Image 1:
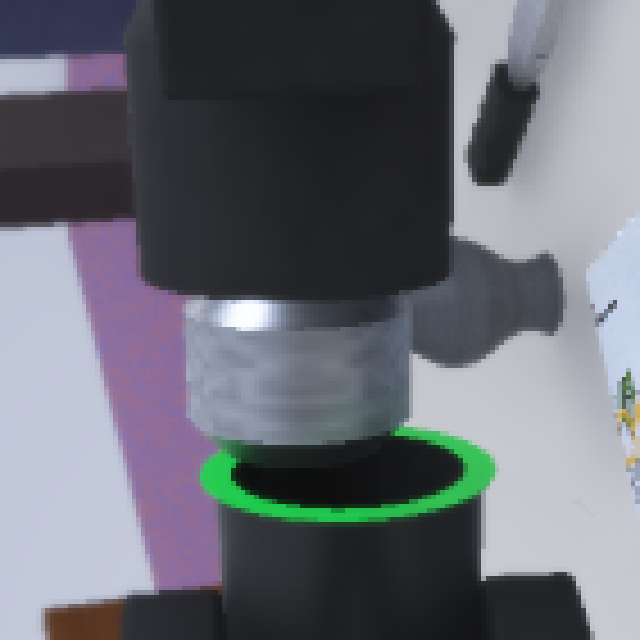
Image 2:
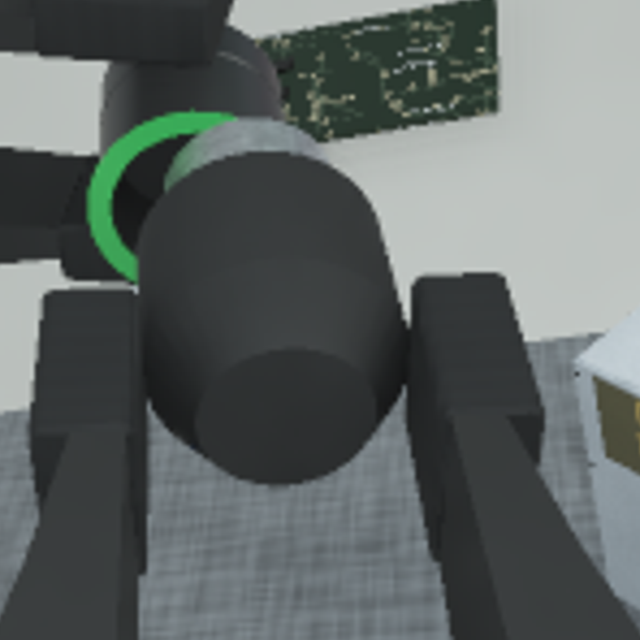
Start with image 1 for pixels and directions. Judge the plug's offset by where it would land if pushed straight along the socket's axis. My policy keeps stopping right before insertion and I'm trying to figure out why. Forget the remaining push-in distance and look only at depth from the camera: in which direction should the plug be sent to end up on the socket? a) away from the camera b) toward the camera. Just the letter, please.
b

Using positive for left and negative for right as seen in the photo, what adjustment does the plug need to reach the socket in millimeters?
-4 mm

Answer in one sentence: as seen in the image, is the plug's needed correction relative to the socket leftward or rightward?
Its needed correction is rightward.

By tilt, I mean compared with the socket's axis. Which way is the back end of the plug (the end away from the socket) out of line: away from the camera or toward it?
Away from the camera
